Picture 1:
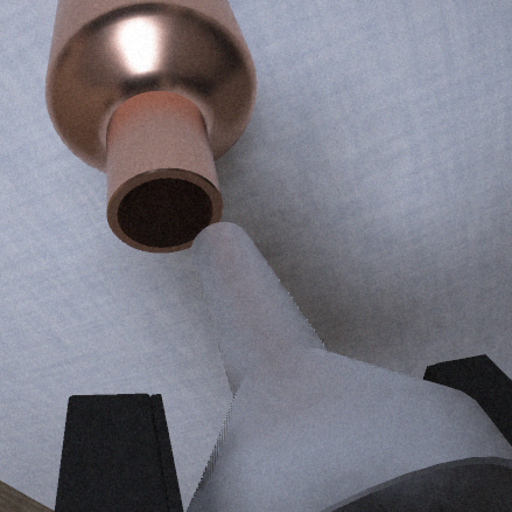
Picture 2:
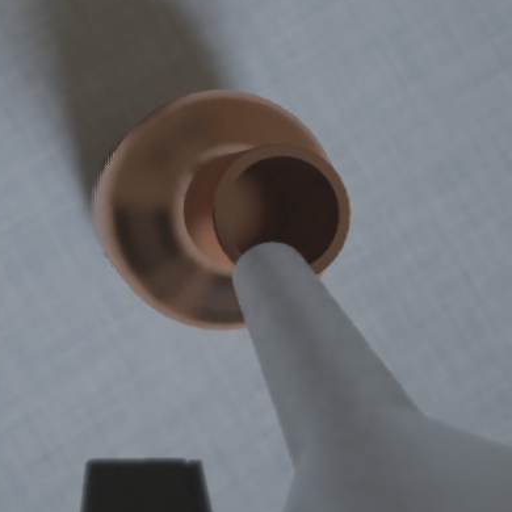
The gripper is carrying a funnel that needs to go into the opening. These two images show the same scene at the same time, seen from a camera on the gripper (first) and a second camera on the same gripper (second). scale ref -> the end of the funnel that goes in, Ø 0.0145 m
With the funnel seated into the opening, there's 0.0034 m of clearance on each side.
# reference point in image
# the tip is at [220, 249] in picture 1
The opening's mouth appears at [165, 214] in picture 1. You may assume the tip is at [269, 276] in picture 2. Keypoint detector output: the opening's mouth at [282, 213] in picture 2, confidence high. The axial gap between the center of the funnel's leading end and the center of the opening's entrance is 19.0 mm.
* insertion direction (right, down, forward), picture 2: [-0.05, 0.04, 1.00]

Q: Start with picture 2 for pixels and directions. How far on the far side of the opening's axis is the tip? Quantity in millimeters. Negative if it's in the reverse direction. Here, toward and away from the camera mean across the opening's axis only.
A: -6.2
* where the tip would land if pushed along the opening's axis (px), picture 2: [238, 264]
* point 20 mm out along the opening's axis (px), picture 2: [323, 216]

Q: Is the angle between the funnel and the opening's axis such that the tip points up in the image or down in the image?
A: up

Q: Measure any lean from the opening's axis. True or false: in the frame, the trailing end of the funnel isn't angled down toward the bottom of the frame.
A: False
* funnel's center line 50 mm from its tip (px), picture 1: [308, 434]
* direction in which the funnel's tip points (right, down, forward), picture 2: [0.00, -0.32, 0.95]
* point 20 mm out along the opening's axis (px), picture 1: [172, 285]
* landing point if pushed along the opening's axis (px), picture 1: [208, 183]
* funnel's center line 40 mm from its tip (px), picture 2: [364, 455]

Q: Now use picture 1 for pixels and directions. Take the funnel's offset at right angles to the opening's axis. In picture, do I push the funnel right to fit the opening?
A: No

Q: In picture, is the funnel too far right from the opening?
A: Yes
